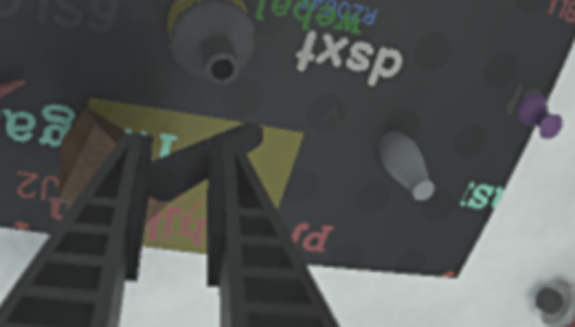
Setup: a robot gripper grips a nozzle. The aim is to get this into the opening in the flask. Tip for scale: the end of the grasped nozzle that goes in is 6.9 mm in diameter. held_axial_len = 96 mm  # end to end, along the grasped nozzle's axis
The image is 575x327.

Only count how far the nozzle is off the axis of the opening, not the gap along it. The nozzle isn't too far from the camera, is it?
Yes, it is.
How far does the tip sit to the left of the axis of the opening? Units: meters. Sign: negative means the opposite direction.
-0.0063
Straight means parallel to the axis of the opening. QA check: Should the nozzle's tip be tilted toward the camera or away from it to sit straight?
The tip should be tilted 28.8° toward the camera.
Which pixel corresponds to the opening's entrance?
x=222, y=69
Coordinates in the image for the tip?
x=262, y=129
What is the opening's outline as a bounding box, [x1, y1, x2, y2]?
[211, 58, 233, 79]
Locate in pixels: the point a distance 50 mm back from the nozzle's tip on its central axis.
x=223, y=149
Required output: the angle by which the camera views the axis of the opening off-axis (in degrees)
24.6°
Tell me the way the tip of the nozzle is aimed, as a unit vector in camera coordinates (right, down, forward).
[0.24, -0.14, 0.96]
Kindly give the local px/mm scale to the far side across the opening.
2.4
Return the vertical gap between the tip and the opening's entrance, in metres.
0.0406 m
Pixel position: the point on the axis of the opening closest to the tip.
x=238, y=118
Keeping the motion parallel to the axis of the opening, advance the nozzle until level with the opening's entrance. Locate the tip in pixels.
x=243, y=78
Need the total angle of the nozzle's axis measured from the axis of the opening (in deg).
31.6°
